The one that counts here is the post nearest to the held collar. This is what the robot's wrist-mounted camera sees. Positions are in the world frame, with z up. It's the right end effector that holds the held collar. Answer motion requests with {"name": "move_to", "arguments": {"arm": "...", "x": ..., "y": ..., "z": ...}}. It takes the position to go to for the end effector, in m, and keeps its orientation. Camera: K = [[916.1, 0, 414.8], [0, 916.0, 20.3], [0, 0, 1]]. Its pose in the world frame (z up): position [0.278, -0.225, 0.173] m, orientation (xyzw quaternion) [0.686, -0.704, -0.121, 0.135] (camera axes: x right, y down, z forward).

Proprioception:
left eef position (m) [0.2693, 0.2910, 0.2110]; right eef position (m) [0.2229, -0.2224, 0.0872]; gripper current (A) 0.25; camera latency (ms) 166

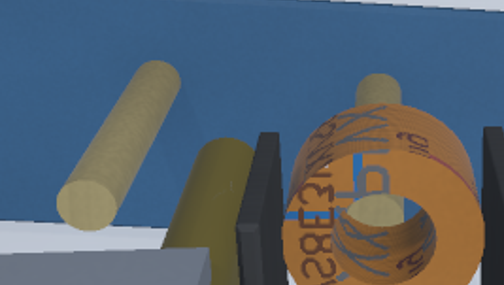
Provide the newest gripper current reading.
0.25 A
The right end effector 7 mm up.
{"name": "move_to", "arguments": {"arm": "right", "x": 0.2229, "y": -0.2224, "z": 0.0942}}
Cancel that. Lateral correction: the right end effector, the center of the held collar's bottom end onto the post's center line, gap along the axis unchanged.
{"name": "move_to", "arguments": {"arm": "right", "x": 0.2113, "y": -0.2209, "z": 0.0872}}
